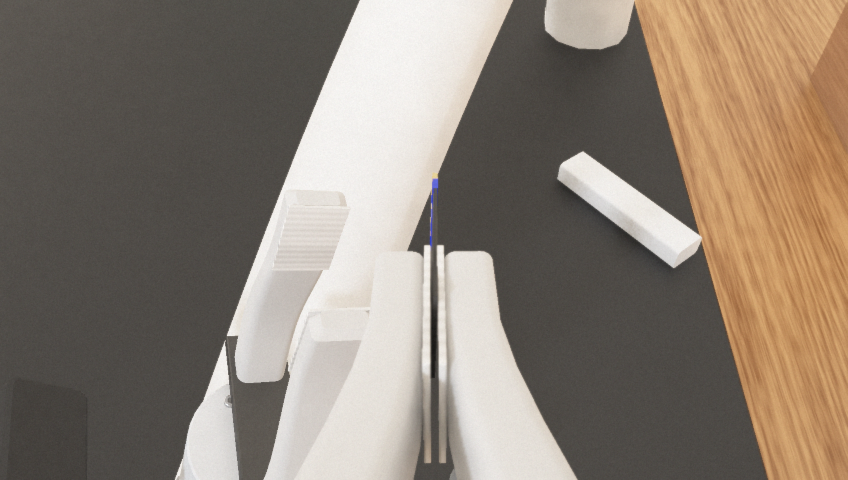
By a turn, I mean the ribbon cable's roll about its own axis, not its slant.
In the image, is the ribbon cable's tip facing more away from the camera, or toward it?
away
